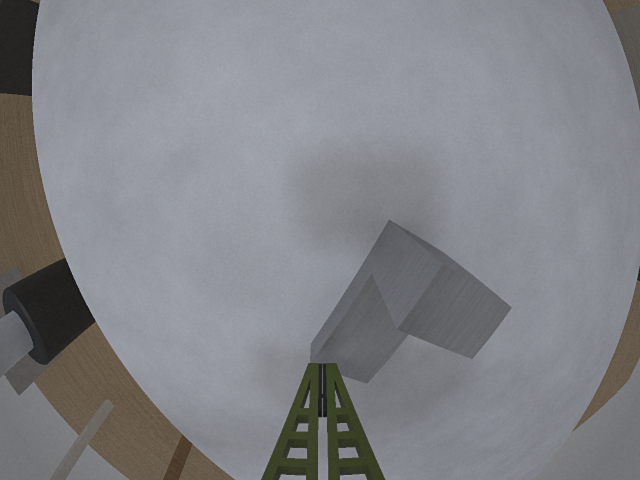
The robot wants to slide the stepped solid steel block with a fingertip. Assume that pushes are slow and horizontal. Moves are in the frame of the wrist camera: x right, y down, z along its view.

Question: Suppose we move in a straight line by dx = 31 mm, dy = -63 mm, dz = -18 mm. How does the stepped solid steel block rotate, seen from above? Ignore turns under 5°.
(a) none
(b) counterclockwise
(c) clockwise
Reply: c

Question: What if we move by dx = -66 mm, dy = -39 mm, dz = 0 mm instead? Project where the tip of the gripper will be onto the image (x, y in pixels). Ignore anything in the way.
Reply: (184, 282)

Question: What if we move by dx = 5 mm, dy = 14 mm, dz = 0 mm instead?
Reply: (333, 391)
